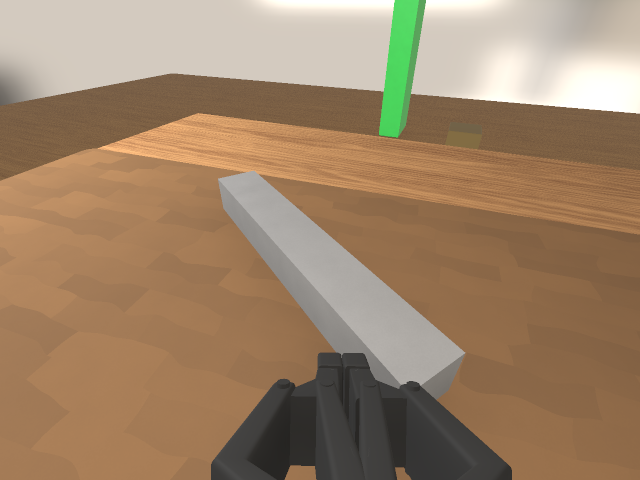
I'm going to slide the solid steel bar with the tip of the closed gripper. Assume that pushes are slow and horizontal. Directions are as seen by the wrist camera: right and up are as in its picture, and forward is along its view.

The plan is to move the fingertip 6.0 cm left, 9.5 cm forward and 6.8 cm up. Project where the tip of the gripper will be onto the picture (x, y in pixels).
(253, 234)

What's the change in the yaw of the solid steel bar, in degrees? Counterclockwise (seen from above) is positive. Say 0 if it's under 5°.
0

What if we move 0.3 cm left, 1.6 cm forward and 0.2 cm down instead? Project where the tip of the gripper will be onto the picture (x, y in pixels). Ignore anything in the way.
(333, 370)
